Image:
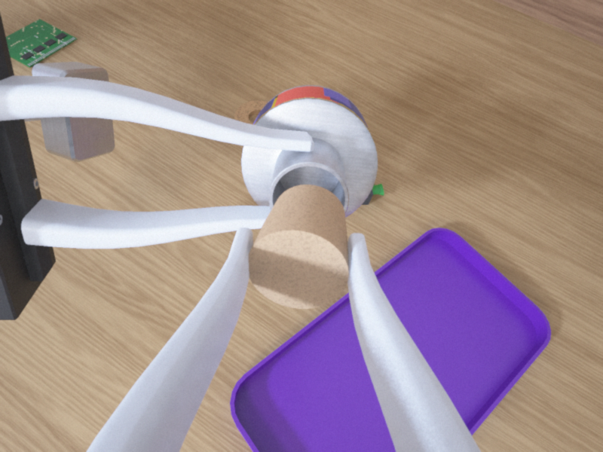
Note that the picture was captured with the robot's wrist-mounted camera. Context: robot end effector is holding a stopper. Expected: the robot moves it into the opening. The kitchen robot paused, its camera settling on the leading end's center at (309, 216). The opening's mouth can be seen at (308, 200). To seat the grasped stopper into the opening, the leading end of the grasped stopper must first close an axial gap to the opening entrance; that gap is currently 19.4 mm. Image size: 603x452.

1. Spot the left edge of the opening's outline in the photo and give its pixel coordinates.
(272, 199)

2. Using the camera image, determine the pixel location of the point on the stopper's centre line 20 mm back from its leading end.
(302, 248)

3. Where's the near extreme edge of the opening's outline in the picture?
(309, 166)

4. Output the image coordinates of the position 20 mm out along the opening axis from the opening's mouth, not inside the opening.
(308, 223)

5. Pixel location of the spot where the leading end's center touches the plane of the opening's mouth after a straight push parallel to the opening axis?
(309, 194)

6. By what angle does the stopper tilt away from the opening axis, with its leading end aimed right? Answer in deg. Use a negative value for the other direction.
6

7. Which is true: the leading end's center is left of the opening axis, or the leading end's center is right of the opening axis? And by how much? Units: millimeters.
0.3 mm right

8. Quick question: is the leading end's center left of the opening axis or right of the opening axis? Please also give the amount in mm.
0.3 mm right

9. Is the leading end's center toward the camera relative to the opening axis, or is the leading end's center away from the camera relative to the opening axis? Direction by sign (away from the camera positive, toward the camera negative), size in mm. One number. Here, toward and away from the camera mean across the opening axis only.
-2.9

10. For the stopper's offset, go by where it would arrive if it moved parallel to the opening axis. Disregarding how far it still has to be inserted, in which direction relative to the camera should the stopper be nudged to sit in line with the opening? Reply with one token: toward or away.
away

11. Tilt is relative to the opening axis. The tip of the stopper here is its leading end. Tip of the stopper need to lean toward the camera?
No

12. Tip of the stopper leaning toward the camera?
Yes
